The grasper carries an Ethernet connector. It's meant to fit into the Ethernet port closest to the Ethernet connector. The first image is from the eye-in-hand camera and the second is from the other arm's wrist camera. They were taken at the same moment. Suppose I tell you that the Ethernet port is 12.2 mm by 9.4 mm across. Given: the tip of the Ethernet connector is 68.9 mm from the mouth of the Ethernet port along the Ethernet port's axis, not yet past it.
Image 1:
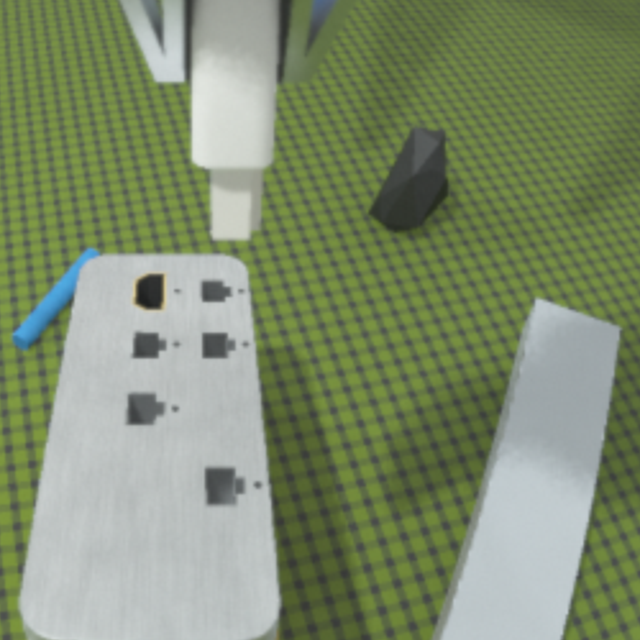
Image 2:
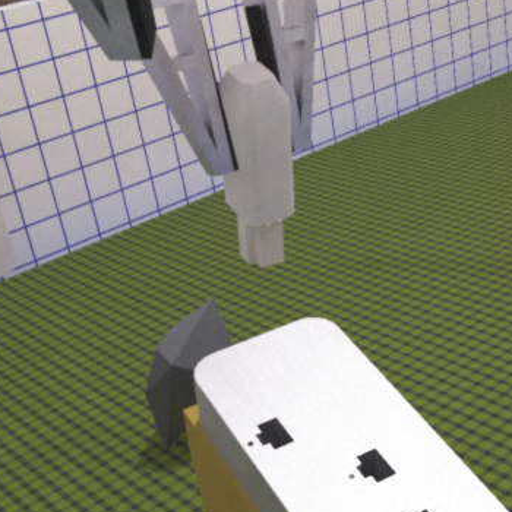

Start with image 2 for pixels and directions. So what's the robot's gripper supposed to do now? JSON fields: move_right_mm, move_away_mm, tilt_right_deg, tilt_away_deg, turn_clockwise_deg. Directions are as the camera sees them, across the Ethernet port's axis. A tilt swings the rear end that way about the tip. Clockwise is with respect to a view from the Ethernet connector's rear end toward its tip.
{"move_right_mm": 0.1, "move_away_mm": -0.1, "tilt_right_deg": 0, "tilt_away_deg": 0, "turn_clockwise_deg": 0}
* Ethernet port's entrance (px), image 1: (220, 485)
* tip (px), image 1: (229, 224)
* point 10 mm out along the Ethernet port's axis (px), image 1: (221, 455)
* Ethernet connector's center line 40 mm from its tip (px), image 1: (234, 12)
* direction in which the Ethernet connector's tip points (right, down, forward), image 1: [0.00, 0.84, 0.54]
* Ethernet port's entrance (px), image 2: (275, 433)
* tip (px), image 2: (263, 253)
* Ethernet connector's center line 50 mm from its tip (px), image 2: (251, 82)
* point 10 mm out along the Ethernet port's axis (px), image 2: (273, 410)
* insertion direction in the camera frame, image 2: [0.00, 0.77, 0.63]
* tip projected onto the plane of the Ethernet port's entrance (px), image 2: (275, 433)
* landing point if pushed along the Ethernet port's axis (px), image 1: (220, 486)
